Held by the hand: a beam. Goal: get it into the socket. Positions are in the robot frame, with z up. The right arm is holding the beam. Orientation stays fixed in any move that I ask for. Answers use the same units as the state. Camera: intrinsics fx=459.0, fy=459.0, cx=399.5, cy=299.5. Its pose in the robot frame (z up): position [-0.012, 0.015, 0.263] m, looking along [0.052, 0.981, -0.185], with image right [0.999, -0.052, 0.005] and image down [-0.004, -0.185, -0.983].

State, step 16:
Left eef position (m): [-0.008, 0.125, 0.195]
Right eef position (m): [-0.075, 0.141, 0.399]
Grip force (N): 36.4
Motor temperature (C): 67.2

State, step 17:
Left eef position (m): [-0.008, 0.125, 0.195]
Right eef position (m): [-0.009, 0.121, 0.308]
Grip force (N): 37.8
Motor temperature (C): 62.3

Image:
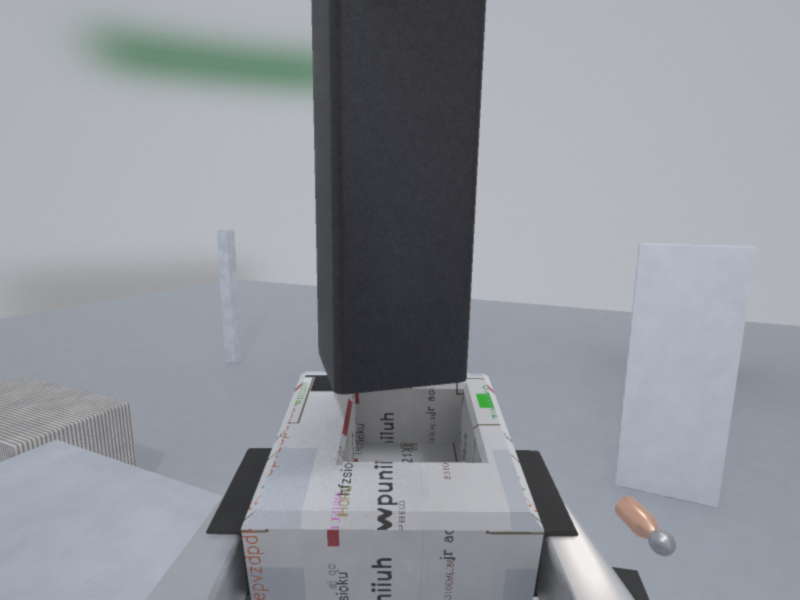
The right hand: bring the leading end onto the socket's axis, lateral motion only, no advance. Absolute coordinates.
[-0.003, 0.120, 0.308]

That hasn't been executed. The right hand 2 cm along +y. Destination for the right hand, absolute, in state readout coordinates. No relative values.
[-0.009, 0.141, 0.308]

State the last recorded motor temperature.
62.3 C
